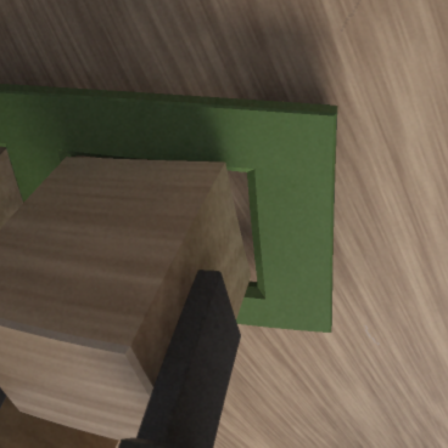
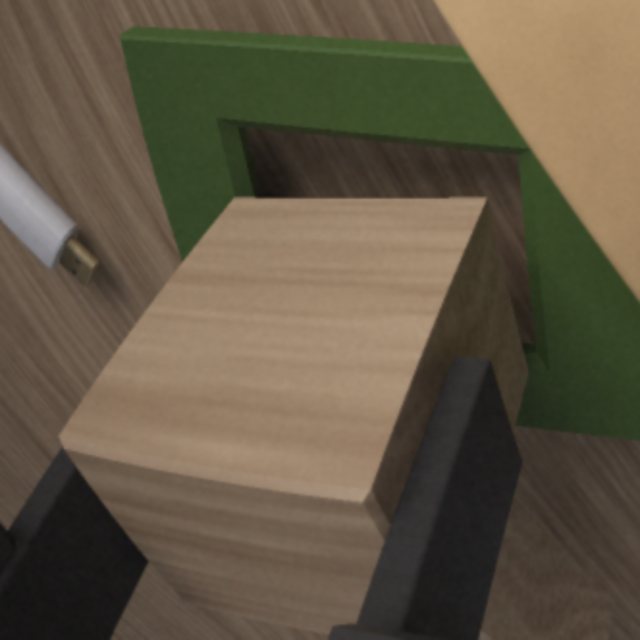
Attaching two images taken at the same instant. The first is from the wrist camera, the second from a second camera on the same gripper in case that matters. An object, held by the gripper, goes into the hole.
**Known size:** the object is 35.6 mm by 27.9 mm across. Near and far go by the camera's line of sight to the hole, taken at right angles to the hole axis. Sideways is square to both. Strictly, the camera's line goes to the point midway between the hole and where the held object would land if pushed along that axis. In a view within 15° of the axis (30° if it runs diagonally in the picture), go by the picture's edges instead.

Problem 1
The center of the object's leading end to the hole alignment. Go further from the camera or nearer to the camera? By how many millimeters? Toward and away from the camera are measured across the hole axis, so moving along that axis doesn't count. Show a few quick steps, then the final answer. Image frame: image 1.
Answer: Image 1: leading end at (158, 216), hole at (161, 230)
Image 2: leading end at (381, 285), hole at (381, 253)
Let g be the gap along the axis, d the offset away from image 1's camera, and s the offset to the right in image 1
s ≈ -2.0 mm
In image 1 it looks -2.1 mm out along the axis: 0.72 g + 0.69 d + 0.01 s = -2.1
In image 2 it looks 3.5 mm out along the axis: 0.71 g - 0.71 d + 0.05 s = 3.5
Solving: g = 1.0 mm, d = -4.1 mm
Final answer: further, 4.1 mm
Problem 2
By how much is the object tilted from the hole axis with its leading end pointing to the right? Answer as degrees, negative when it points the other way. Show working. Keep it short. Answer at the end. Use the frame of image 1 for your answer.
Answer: Leading end at (158, 216)
30 mm back along its center line: (94, 325)
If it were straight, that would be at (101, 327)
The difference has a component of 7.2 px to the left
At about 6.1 px/mm, that's 7.2 / 6.1 = 1.2 mm
Its back end leans asin(1.2 / 30) = 2° that way, so its leading end points to the right
Final answer: 2
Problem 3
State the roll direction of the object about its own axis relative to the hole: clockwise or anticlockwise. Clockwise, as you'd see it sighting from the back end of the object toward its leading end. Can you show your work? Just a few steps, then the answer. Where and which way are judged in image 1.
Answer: Across its leading end, its midline runs from (90, 210) to (235, 220)
Matched to the hole, that would run from (88, 204) to (236, 227)
So it's rolled about 6° anticlockwise
Final answer: anticlockwise
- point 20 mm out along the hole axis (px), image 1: (128, 298)
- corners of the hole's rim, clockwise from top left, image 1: (67, 158), (244, 177), (256, 292), (100, 270)
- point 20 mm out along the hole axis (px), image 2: (317, 359)
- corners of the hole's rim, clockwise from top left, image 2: (231, 133), (514, 162), (534, 361), (283, 321)
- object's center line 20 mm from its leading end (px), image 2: (328, 394)
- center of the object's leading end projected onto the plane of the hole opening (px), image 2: (384, 280)
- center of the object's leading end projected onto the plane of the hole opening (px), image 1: (159, 213)
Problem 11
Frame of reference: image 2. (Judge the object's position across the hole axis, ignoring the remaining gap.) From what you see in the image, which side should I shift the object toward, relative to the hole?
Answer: The left
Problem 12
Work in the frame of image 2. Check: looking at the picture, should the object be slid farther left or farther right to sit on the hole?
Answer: Farther left
